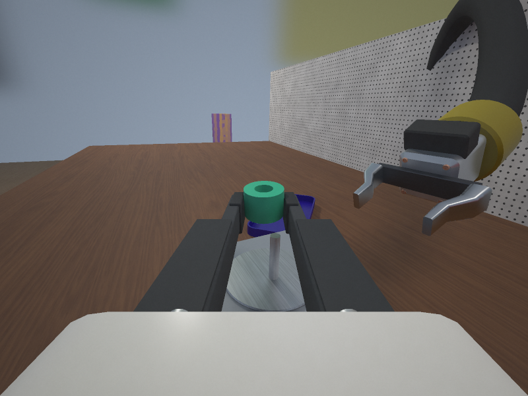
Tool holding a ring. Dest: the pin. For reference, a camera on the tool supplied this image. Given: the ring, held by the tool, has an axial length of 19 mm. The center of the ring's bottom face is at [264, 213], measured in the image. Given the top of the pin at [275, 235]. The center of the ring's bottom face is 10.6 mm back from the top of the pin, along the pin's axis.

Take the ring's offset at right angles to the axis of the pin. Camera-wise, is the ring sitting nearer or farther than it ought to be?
farther

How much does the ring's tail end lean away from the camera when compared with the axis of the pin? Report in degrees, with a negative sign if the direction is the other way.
-5

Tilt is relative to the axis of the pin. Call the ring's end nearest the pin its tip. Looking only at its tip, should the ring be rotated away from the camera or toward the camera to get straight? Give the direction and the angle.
Toward the camera, 5°

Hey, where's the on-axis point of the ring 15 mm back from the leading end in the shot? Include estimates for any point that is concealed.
[263, 194]

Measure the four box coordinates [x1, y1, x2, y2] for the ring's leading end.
[244, 204, 283, 224]

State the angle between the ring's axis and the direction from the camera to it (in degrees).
60°

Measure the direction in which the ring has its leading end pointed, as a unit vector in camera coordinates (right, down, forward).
[0.01, 0.90, 0.44]

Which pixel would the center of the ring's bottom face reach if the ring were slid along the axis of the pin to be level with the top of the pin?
[263, 227]
